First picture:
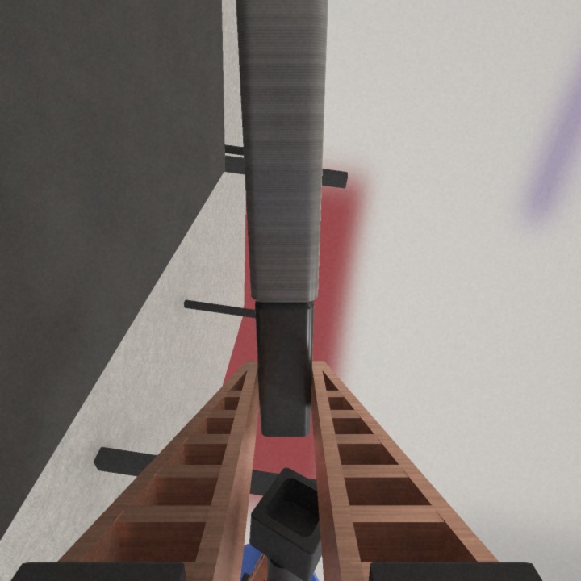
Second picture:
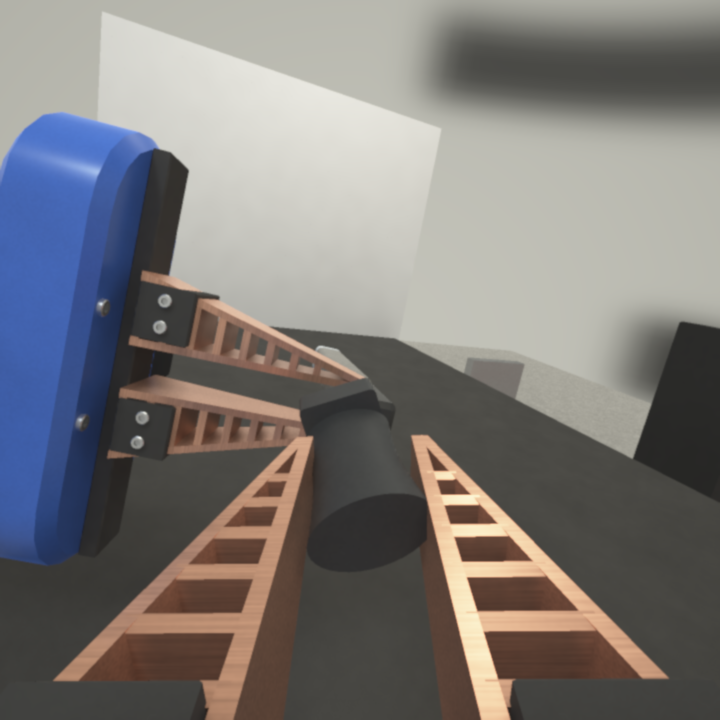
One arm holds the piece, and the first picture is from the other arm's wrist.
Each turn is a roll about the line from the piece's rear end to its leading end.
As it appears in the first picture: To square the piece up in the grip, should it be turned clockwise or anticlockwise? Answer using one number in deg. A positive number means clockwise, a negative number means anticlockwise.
-14
